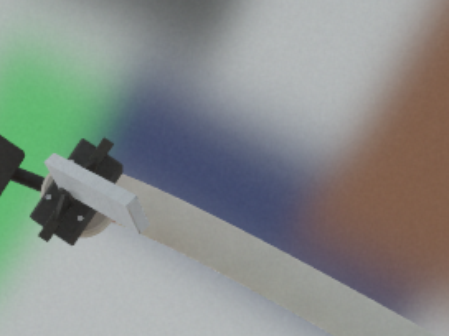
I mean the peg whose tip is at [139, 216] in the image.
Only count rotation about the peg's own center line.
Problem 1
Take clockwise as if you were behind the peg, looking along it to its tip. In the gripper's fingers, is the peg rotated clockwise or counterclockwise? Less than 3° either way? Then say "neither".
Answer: Counterclockwise
